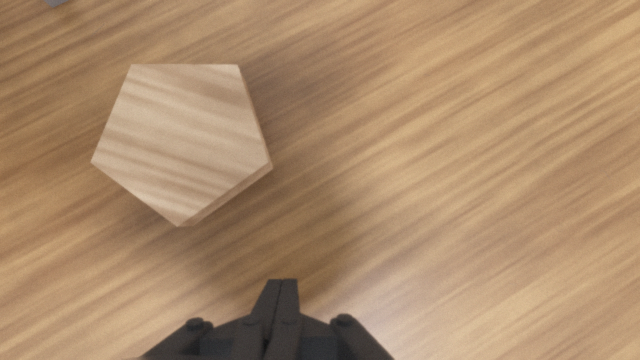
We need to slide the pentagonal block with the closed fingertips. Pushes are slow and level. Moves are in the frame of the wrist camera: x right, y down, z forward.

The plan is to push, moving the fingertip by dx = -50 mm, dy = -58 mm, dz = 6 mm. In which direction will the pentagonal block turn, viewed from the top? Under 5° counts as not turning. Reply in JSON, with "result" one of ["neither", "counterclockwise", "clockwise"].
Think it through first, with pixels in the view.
The push goes from (282, 299) to (163, 152).
In the view, it goes mostly up.
The center of mass is at (189, 139).
The push's line passes left of the center of mass.
Pushing up, left of the center of mass, turns it clockwise.
Answer: {"result": "clockwise"}
